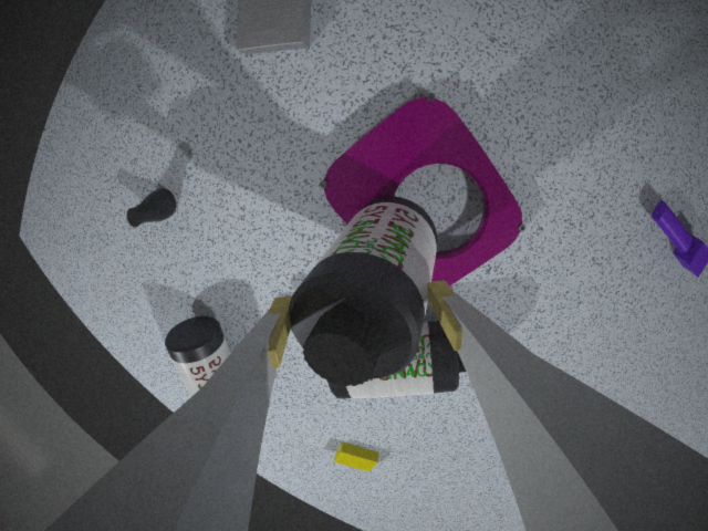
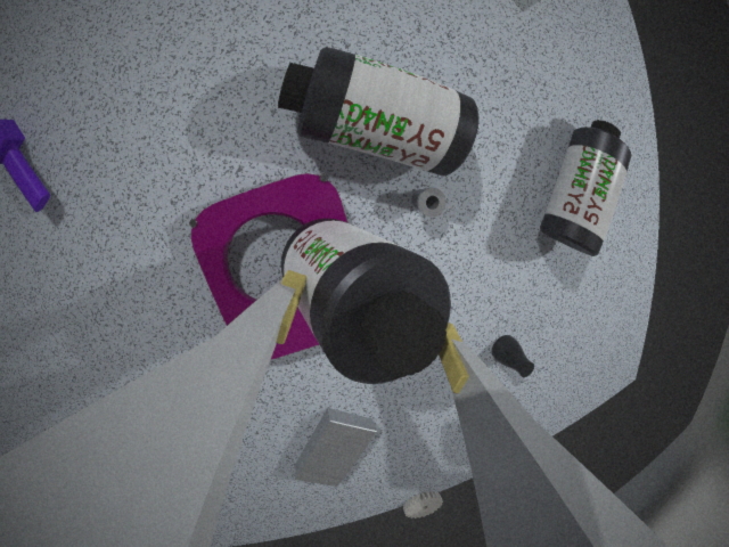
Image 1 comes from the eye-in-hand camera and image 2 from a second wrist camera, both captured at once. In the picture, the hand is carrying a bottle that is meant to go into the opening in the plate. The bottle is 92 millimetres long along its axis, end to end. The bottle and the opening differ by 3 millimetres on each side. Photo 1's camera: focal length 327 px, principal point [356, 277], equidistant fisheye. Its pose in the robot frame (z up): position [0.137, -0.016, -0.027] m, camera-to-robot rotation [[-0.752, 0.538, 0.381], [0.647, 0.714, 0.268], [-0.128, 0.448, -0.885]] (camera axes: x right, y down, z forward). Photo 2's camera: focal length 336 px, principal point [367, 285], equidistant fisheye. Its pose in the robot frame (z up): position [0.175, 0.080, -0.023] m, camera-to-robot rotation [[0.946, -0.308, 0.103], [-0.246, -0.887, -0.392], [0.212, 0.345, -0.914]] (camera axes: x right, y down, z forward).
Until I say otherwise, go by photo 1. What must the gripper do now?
Swing the bottle's back end 10° right and 3° closer to the camera, pivoting on its leading end. Move the bottle 26.5 mm right and 7.7 mm closer to the camera. Then slide it straight in.
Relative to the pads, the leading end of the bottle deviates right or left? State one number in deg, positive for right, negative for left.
+19
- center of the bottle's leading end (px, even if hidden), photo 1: [394, 236]
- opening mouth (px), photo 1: [439, 212]
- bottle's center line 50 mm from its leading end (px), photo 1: [371, 287]
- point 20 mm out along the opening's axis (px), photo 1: [444, 222]
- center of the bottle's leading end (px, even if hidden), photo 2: [324, 261]
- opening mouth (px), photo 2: [272, 263]
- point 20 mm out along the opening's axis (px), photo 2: [270, 274]
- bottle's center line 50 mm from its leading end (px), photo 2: [359, 293]
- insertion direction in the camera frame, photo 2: [-0.21, -0.34, 0.91]
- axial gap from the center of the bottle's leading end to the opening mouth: 7.9 mm
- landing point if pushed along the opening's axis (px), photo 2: [322, 257]
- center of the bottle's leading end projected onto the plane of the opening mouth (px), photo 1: [394, 232]
